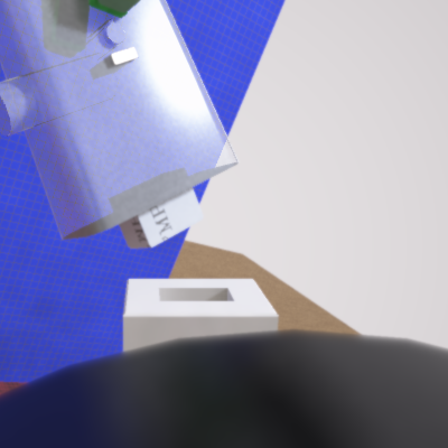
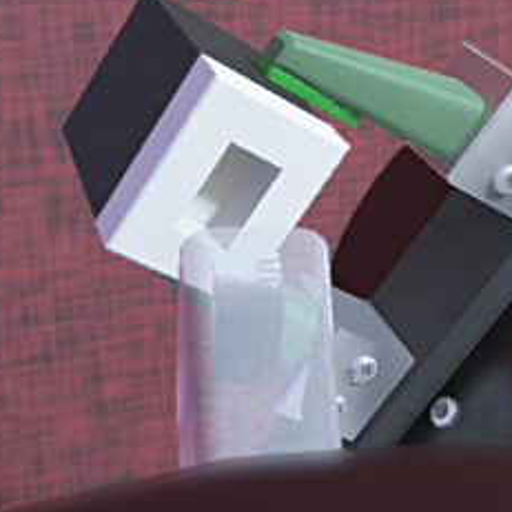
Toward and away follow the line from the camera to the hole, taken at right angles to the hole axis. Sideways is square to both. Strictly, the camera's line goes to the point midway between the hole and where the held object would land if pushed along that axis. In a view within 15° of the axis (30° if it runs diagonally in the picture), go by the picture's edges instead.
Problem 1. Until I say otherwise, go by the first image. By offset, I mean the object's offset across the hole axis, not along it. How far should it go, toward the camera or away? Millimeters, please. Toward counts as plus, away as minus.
-2.3 mm
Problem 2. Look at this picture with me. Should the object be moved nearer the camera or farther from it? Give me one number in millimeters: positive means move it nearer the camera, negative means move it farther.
-2.3 mm
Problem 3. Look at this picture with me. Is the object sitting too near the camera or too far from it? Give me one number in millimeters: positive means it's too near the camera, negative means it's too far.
+2.3 mm
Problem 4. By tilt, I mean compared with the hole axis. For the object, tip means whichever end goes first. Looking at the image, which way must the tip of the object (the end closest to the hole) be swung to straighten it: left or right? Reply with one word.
left
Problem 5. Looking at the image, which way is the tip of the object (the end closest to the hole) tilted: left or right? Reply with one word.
right
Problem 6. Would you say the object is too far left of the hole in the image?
Yes
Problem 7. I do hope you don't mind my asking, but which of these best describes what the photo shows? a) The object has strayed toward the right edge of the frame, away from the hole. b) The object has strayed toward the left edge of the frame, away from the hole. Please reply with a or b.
b
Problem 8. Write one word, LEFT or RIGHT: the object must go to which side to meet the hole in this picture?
RIGHT
